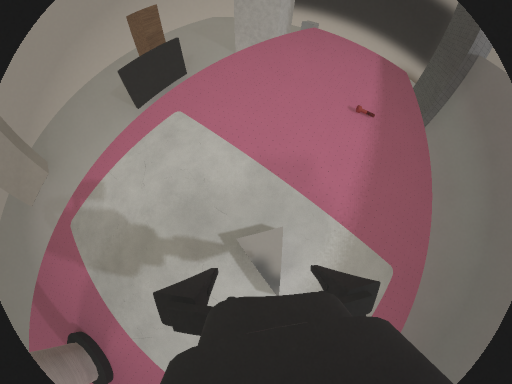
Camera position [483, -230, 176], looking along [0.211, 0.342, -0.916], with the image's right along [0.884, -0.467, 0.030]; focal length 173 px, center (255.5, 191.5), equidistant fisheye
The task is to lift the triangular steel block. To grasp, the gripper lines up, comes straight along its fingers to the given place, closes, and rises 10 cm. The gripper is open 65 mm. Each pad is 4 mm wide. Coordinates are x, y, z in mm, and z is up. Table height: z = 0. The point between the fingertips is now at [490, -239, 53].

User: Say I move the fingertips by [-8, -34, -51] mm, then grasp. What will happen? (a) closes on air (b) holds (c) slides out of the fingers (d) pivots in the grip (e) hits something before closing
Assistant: a
